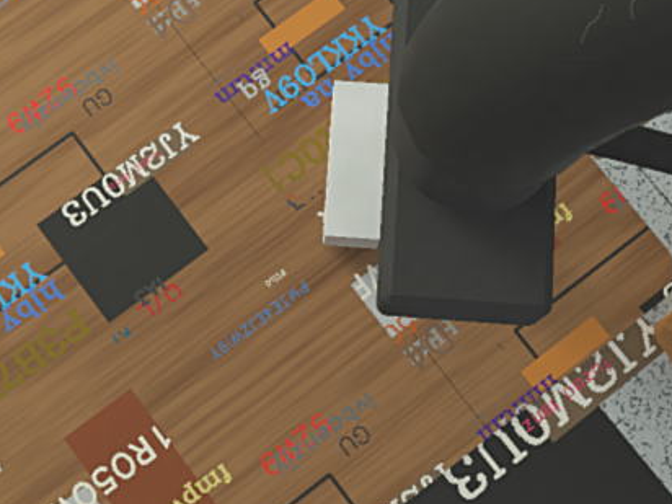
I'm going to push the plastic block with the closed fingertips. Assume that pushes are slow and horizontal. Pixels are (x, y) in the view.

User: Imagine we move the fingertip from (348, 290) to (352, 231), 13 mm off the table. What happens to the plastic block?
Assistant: It slides along with almost no turn.
